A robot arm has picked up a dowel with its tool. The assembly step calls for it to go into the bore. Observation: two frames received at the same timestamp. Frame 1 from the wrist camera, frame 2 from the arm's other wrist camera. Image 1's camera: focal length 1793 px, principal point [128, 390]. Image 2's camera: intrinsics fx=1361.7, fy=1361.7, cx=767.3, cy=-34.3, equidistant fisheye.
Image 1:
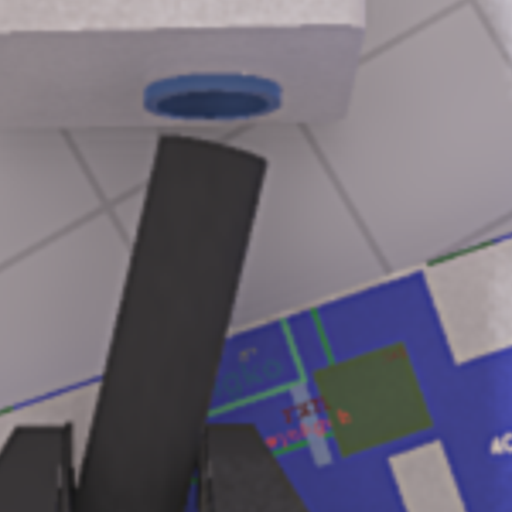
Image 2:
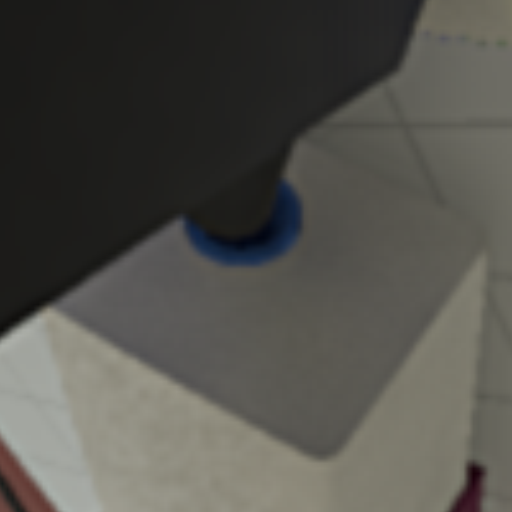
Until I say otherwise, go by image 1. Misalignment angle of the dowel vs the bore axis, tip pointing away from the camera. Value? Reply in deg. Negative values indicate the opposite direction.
-5.3

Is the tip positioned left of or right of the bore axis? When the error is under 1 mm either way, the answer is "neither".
neither

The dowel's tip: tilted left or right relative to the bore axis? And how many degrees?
Right, 13.9 deg

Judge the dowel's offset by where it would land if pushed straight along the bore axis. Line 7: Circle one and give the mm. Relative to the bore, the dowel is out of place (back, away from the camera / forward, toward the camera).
Forward, toward the camera, 2.9 mm

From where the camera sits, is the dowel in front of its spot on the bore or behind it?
in front

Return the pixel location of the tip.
[213, 149]

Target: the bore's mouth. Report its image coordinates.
[212, 105]

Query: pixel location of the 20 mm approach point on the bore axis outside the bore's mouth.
[214, 303]

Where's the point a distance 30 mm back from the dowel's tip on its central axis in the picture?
[143, 445]

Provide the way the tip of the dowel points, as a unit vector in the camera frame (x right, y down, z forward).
[0.23, -0.97, -0.02]

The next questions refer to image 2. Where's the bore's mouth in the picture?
[241, 211]

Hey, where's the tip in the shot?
[223, 196]

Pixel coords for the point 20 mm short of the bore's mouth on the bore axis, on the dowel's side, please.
[233, 81]

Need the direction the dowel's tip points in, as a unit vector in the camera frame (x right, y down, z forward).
[-0.46, 0.72, 0.53]

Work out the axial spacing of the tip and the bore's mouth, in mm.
5.1 mm

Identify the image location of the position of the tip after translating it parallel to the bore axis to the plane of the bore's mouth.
[226, 227]

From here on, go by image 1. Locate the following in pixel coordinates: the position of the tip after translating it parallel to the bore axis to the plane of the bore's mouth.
[213, 98]
